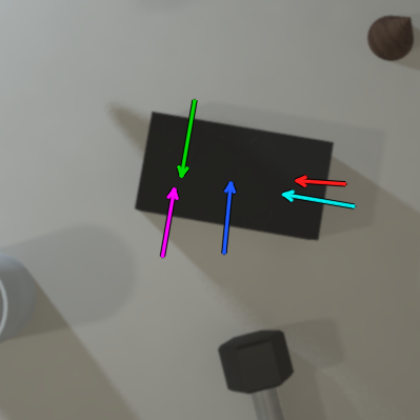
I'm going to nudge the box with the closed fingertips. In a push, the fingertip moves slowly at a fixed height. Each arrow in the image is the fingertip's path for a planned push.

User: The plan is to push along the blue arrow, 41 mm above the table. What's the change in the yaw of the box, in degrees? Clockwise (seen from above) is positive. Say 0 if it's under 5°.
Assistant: 0
